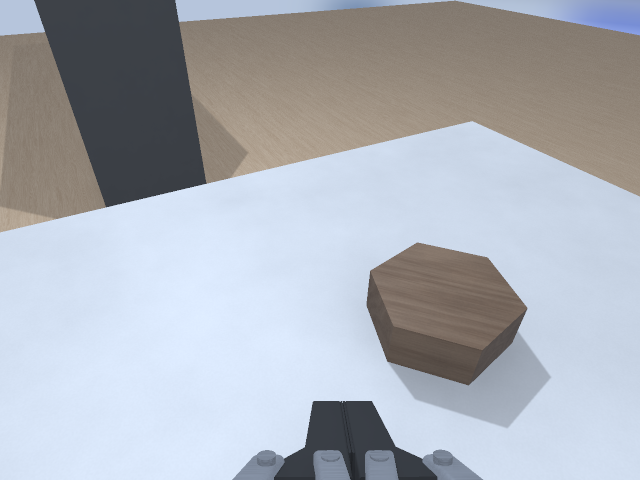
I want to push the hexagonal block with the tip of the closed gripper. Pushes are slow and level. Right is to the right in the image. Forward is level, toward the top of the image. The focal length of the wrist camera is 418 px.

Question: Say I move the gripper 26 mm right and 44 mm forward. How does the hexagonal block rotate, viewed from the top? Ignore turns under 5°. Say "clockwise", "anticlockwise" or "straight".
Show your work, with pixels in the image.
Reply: The push goes from [342, 414] to [400, 315].
In the image, it goes mostly up.
The center of mass is at [440, 306]. Projected to the push's height, it's at [441, 302].
The push's line passes left of the center of mass.
Pushing up, left of the center of mass, turns it clockwise.
Answer: clockwise

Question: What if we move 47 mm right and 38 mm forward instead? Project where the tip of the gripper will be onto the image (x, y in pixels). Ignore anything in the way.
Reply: [455, 328]

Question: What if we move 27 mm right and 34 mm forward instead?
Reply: [407, 334]
